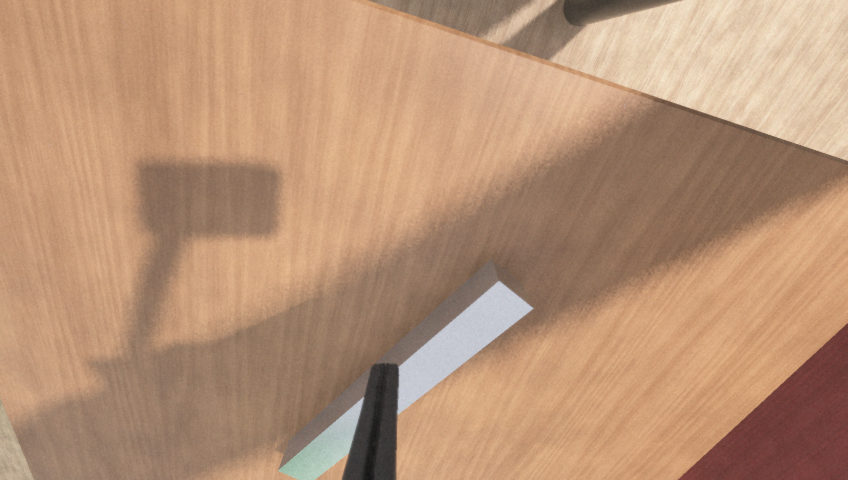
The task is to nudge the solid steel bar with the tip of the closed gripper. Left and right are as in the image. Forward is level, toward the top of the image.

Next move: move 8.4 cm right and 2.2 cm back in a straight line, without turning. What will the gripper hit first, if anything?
Nothing
